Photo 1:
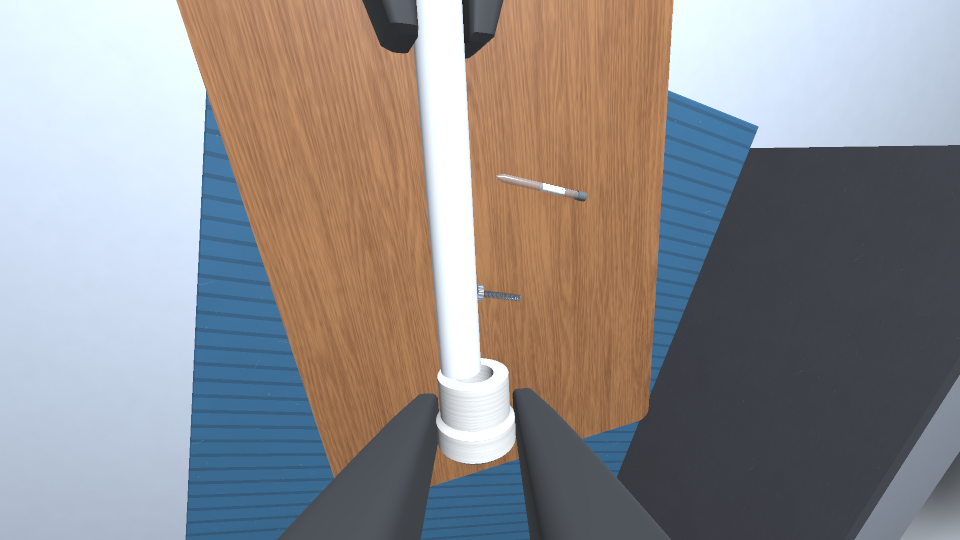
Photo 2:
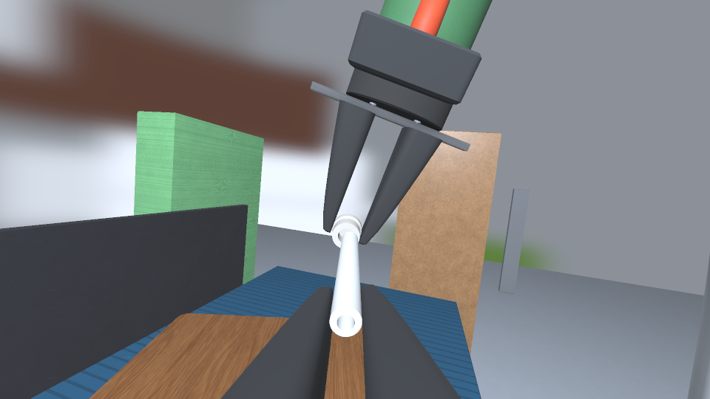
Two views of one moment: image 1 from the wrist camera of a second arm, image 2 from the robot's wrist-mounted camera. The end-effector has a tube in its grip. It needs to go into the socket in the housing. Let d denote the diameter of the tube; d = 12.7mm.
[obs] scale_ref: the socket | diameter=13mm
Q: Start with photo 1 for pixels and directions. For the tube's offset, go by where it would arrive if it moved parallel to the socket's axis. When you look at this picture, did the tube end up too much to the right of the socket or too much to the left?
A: left
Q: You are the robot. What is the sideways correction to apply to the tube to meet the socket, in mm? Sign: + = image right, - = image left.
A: +3.7 mm
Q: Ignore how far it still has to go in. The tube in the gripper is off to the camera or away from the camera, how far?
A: Away from the camera, 1.2 mm.
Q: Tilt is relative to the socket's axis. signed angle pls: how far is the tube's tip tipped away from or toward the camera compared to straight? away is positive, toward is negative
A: +4.7°
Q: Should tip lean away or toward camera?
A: toward
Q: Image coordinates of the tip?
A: (460, 368)
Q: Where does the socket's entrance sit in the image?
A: (472, 372)
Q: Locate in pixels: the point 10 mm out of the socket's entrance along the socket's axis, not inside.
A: (471, 342)
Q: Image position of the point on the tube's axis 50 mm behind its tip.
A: (450, 209)
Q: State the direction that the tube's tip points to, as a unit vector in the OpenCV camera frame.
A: [0.05, 0.97, 0.26]
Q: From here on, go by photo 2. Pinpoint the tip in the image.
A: (349, 239)
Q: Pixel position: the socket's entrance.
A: (346, 236)
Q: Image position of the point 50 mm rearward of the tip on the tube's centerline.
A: (348, 263)
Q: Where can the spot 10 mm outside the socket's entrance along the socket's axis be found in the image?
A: (345, 240)
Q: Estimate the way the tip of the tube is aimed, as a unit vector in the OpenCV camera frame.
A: [0.00, -0.14, 0.99]
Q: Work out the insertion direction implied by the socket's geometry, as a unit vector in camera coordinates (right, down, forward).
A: [0.02, -0.22, 0.98]
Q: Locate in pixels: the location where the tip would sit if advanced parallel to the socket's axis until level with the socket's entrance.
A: (349, 238)
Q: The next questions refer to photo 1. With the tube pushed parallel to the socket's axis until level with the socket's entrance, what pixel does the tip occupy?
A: (461, 372)
